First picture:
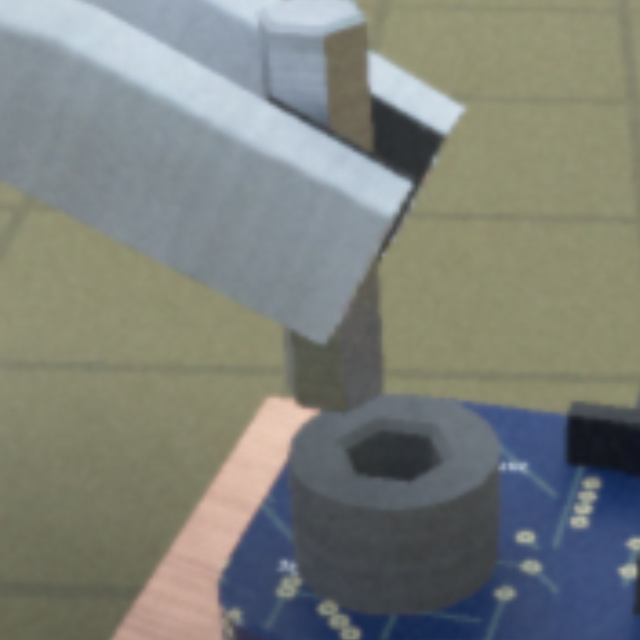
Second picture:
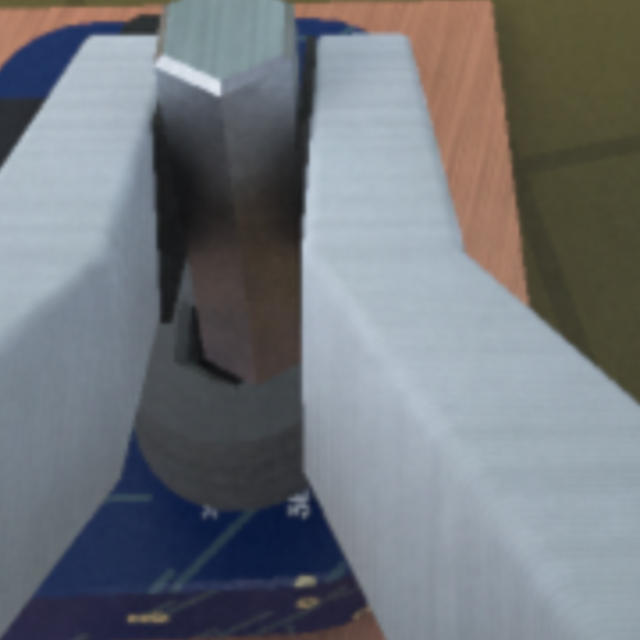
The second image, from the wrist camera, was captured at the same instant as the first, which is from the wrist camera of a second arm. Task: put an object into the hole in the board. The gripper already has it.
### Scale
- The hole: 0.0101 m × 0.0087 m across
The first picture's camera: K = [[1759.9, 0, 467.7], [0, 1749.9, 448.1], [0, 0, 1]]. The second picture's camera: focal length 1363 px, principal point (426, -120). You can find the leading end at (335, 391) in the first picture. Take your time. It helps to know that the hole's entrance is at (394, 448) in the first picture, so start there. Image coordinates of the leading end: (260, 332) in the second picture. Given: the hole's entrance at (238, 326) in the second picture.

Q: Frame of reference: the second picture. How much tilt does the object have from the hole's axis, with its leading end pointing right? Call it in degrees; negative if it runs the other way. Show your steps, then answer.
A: Leading end at (260, 332)
30 mm back along its center line: (233, 100)
If it were straight, that would be at (237, 93)
The difference has a component of 4.4 px left
At about 15.39 px/mm, that's 4.4 / 15.39 = 0.3 mm
Its top leans asin(0.3 / 30) = 1° that way, so its leading end points right
Answer: 1

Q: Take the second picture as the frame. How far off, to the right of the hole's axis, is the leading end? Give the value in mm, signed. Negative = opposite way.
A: 1.8

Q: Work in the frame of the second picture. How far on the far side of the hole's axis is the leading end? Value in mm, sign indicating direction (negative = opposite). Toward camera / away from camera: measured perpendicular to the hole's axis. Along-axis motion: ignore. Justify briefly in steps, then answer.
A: The second picture: leading end at (260, 332), hole at (238, 326)
The first picture: leading end at (335, 391), hole at (394, 448)
Let g be the gap along the axis, d the offset away from the second picture's camera, and s the offset to the right in the second picture
s ≈ 1.8 mm
In the second picture it looks -0.8 mm out along the axis: 0.51 g + 0.86 d - 0.01 s = -0.8
In the first picture it looks 5.5 mm out along the axis: 0.84 g - 0.08 d - 0.54 s = 5.5
Solving: g = 7.2 mm, d = -5.2 mm
Answer: -5.2

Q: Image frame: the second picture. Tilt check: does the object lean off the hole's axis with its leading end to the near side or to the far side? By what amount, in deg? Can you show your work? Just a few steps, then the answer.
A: If it were straight, the object would be seen about 30° from end-on
It's seen about 29° from end-on
Its top leans 30 - 29 = 1° to the near side, so its leading end points to the far side
Answer: far side, 1 degree
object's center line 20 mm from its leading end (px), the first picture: (323, 198)
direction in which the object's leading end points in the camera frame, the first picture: [0.01, 0.84, 0.54]
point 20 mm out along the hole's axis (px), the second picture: (221, 188)
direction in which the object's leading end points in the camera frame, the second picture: [-0.02, 0.73, 0.68]
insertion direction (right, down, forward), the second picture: [-0.03, 0.75, 0.66]
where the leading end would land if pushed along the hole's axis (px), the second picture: (265, 378)
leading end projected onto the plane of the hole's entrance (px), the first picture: (338, 455)
